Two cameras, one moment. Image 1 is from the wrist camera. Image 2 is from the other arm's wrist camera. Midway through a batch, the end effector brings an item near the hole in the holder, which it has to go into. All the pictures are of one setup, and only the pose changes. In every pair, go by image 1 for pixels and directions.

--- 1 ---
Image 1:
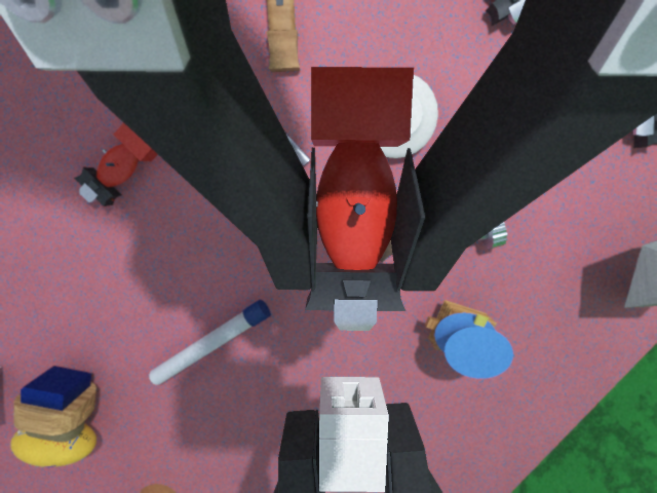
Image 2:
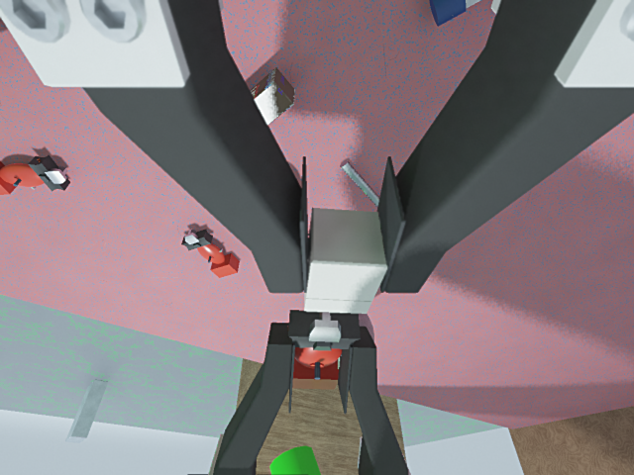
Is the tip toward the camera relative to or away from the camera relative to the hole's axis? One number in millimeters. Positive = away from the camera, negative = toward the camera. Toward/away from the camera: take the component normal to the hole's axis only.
0

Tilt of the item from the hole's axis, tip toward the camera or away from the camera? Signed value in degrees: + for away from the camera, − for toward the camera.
0.0
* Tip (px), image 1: (353, 324)
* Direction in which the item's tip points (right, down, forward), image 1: [-0.01, 0.98, 0.19]

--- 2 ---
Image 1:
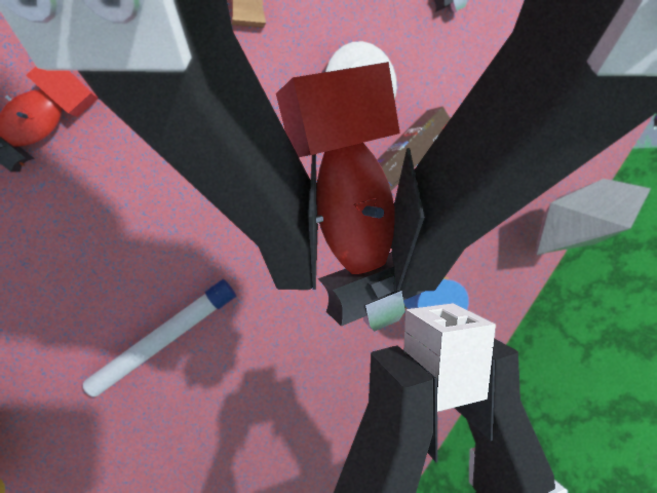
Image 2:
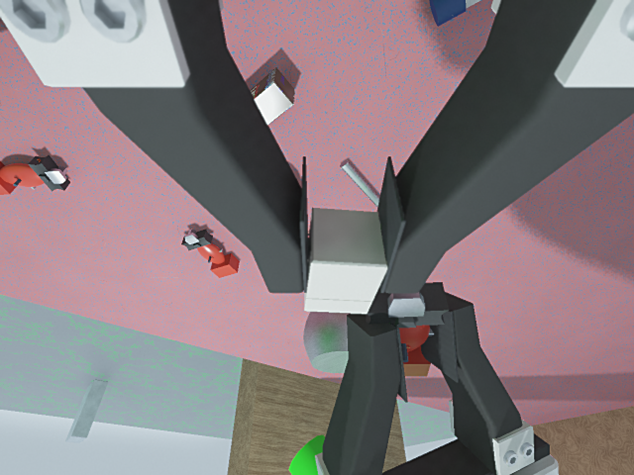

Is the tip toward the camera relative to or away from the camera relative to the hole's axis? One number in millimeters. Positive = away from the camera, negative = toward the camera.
-12

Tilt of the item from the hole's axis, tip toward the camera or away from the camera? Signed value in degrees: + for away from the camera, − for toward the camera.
9.0
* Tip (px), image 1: (379, 320)
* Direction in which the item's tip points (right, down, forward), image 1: [0.22, 0.93, 0.29]

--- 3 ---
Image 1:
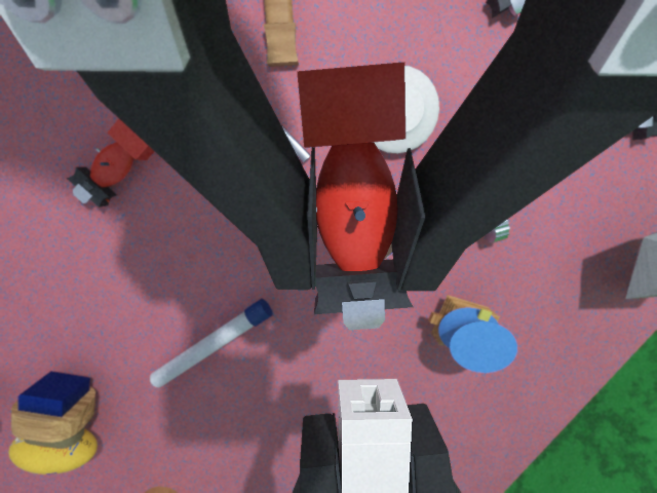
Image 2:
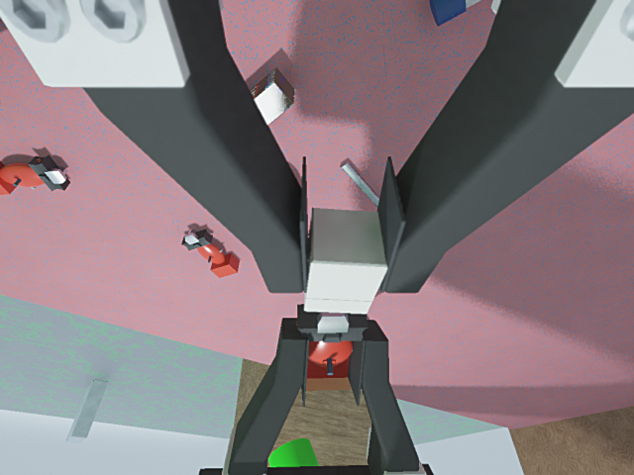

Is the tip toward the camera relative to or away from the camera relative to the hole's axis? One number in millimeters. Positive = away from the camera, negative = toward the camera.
4

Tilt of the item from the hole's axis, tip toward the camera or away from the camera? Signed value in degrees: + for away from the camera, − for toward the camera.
4.9
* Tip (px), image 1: (362, 322)
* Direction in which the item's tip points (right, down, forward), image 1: [0.08, 0.96, 0.28]

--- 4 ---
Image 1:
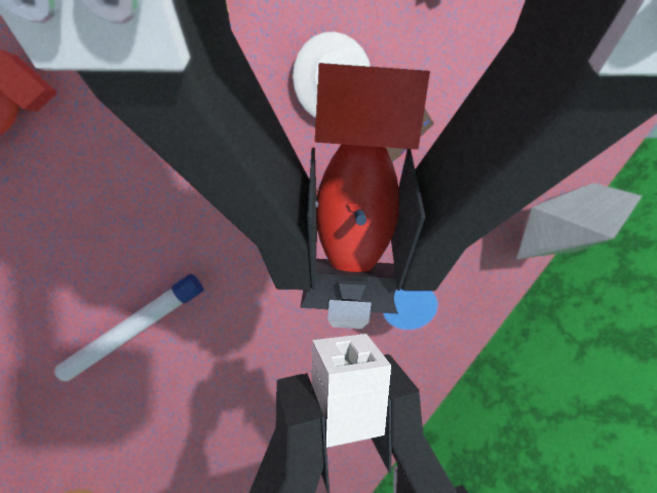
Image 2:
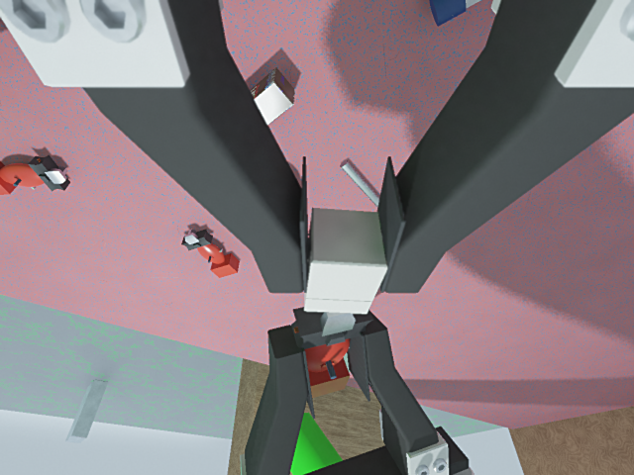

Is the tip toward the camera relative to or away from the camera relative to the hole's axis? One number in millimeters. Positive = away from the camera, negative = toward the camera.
-1

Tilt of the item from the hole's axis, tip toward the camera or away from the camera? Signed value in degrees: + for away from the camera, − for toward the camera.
4.5
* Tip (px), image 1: (346, 320)
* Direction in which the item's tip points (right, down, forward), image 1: [-0.07, 0.94, 0.34]

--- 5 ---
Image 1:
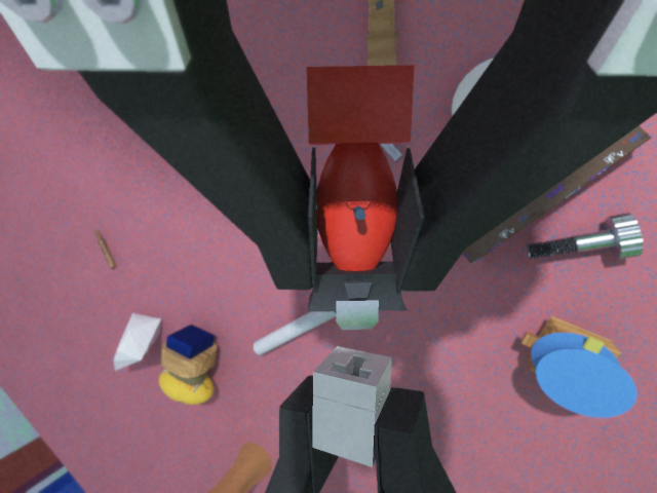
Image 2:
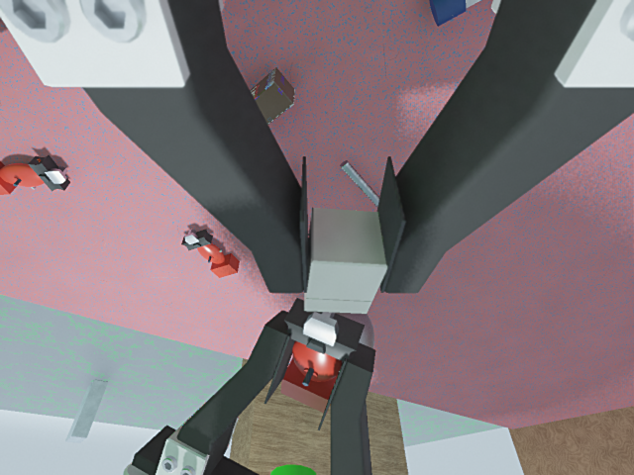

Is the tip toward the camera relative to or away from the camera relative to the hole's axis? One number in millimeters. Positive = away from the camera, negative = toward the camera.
-2

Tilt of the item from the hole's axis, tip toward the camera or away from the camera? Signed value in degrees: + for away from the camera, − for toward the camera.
6.2
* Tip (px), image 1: (355, 322)
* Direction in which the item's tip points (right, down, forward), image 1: [0.01, 0.96, 0.27]
